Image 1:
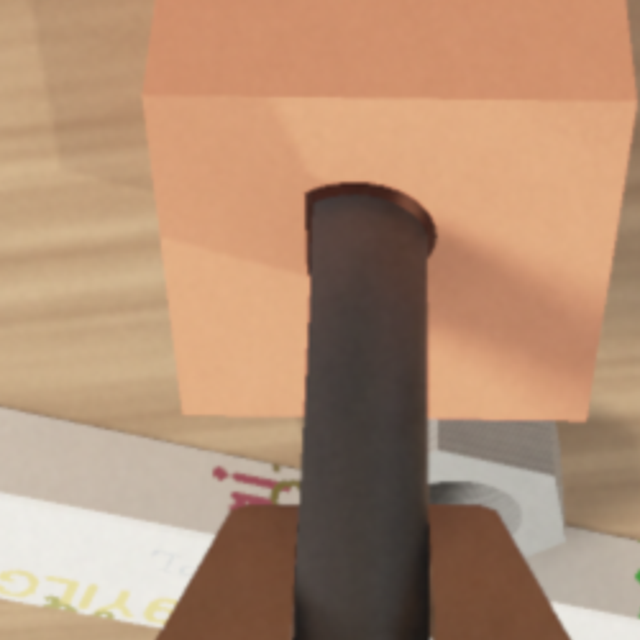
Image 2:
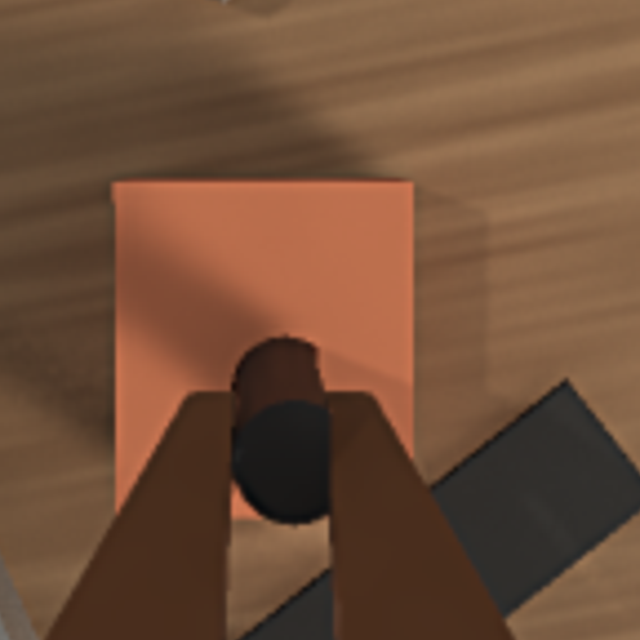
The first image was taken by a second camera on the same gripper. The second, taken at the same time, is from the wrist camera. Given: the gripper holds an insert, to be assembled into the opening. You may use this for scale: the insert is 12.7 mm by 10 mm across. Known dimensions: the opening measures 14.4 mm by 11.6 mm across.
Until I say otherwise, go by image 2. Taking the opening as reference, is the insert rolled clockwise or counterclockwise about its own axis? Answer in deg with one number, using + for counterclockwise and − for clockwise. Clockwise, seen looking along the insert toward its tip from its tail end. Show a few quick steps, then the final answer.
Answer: Across its tip, its midline runs from [247, 384] to [322, 384]
Matched to the opening, that would run from [247, 384] to [322, 384]
So it's rolled about 0°
Final answer: 0

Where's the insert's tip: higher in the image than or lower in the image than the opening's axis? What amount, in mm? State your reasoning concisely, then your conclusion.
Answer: Tip at [285, 384], opening at [285, 389]
Gap along the axis ≈ 0.2 mm
Pushed straight in, it lands at [285, 383]
Its miss has a component of 5.7 px up in the image
Scale that way ≈ 7.4 px/mm
Offset = 5.7 / 7.4 = 0.8 mm
Final answer: 0.8 mm higher
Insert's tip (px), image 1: [355, 242]
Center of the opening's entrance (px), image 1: [355, 235]
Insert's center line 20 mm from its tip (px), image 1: [350, 431]
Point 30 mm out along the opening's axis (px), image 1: [347, 531]
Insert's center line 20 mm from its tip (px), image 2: [288, 415]
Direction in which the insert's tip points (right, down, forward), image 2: [-0.02, -0.02, 1.00]
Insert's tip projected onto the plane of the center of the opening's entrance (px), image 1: [355, 241]

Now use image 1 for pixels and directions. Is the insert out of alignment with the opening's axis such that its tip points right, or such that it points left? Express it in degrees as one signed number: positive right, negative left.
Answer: 0
